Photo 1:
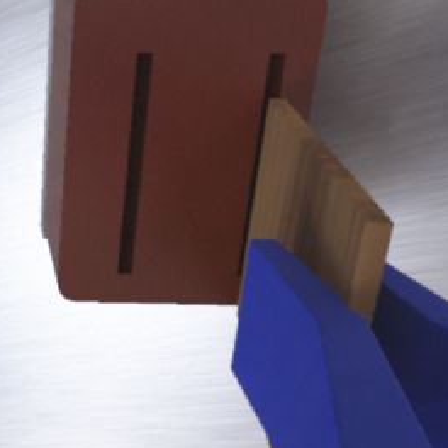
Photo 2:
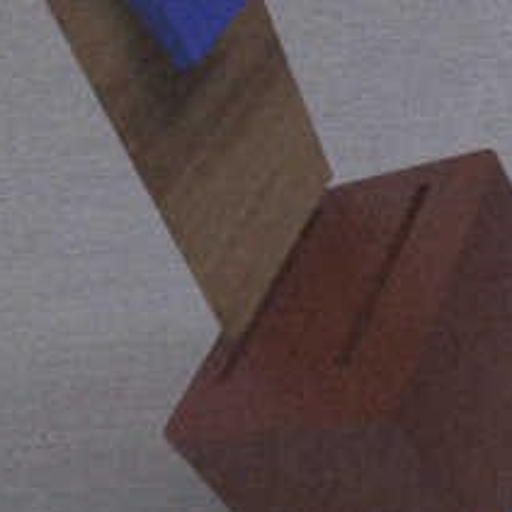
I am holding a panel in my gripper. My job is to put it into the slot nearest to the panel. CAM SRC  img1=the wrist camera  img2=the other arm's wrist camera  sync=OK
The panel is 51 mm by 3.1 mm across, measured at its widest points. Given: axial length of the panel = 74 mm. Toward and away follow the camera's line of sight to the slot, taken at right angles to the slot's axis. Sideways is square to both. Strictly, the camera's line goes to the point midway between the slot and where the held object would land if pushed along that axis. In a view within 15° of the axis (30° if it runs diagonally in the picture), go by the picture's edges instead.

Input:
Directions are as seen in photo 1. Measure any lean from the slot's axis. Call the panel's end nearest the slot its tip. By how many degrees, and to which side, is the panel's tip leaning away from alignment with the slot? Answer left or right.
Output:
12 degrees, right

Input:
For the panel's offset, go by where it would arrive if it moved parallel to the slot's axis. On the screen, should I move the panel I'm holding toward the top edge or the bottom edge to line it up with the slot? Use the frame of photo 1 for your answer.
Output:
top

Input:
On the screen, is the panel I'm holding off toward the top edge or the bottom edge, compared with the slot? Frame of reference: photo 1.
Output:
bottom

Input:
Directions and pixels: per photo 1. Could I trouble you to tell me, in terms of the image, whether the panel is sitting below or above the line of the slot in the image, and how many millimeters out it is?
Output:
Below, 8.9 mm
